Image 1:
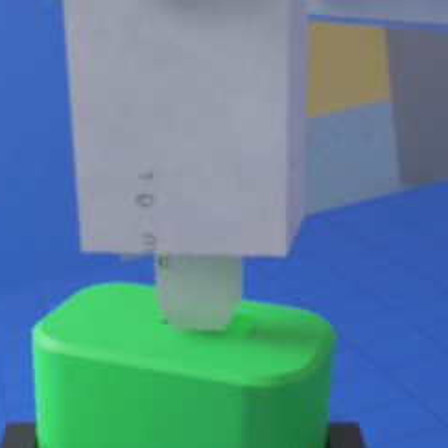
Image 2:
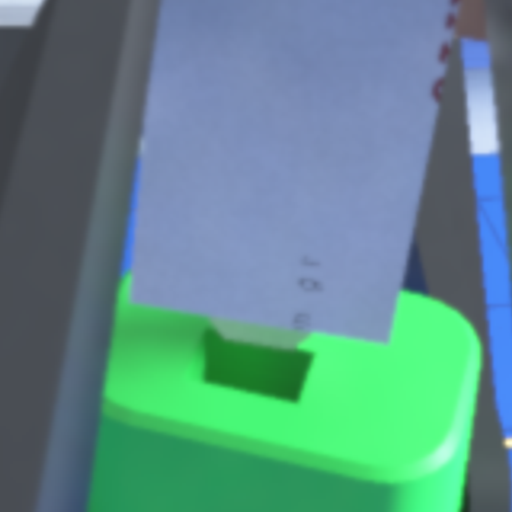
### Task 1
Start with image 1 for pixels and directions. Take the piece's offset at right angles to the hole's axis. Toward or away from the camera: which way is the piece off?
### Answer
Toward the camera
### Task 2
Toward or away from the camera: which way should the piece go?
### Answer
Away from the camera
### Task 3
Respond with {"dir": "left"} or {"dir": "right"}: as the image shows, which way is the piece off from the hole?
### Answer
{"dir": "left"}
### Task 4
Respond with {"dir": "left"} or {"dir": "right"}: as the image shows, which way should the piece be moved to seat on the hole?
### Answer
{"dir": "right"}
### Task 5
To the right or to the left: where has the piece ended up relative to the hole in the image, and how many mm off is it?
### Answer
To the left, 1.2 mm
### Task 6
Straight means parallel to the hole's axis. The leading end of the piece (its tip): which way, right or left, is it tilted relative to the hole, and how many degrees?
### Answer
Right, 3°
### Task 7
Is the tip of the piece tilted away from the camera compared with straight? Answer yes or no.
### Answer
no
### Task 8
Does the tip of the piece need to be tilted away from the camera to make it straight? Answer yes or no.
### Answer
yes
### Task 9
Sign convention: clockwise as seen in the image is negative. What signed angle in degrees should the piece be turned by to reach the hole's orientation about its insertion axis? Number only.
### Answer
-8
